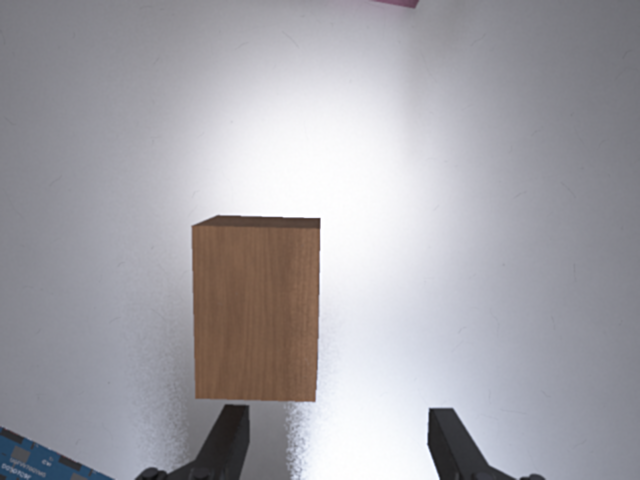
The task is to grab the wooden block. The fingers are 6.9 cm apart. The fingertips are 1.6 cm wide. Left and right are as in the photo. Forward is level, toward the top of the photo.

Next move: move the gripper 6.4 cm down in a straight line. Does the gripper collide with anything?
Yes.
